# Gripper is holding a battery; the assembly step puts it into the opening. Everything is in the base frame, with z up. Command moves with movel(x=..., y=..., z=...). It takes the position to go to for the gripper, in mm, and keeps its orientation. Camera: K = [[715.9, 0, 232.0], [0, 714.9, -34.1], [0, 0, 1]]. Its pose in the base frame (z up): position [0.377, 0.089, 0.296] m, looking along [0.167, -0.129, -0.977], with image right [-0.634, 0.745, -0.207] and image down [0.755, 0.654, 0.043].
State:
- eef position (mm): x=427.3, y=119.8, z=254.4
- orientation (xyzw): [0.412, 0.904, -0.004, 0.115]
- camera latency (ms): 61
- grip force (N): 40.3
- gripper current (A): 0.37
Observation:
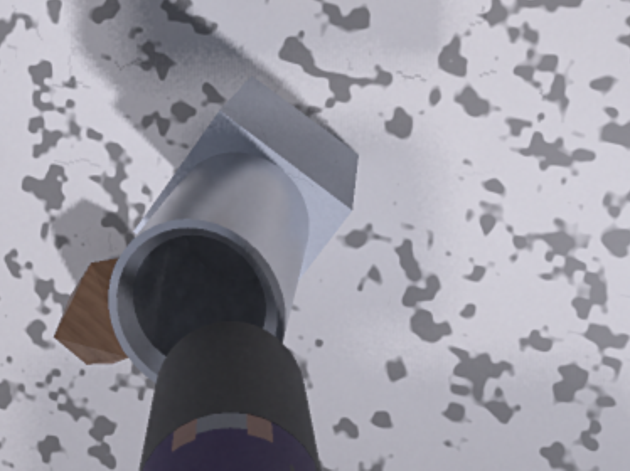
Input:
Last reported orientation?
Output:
[0.412, 0.904, -0.004, 0.115]
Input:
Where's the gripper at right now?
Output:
x=427.3, y=119.8, z=254.4
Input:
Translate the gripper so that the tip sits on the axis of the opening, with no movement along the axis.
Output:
movel(x=427.3, y=109.8, z=254.4)
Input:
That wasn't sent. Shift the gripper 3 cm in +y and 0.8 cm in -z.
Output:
movel(x=427.3, y=149.8, z=246.4)
